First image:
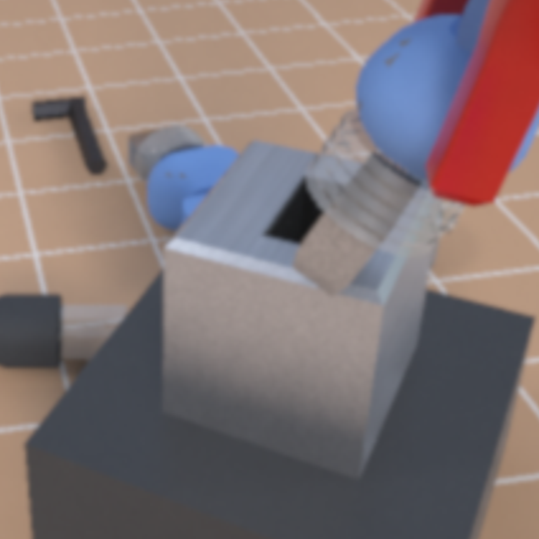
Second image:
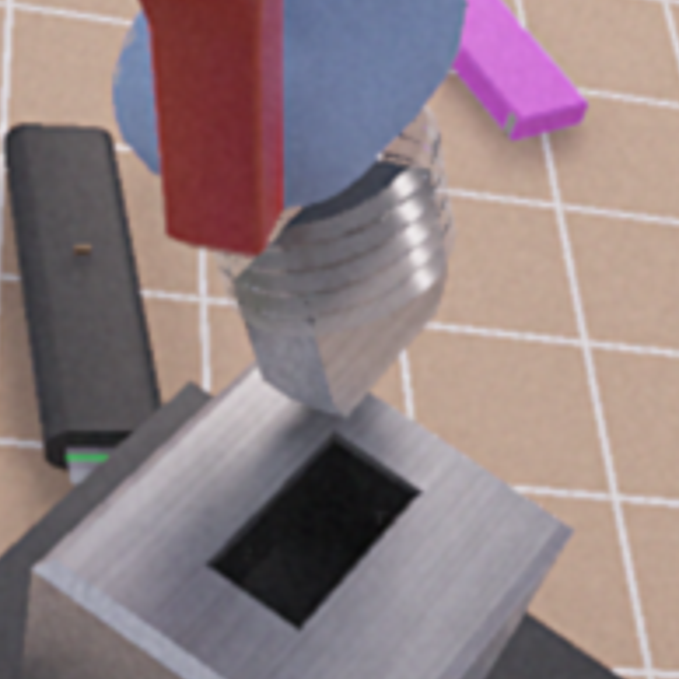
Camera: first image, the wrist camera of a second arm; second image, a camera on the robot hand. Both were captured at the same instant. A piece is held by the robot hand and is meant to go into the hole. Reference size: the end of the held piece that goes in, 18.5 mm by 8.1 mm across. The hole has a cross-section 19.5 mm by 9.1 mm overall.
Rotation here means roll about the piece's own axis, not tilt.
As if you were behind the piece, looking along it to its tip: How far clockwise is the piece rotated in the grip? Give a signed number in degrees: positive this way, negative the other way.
20
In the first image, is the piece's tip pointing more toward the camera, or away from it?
Away
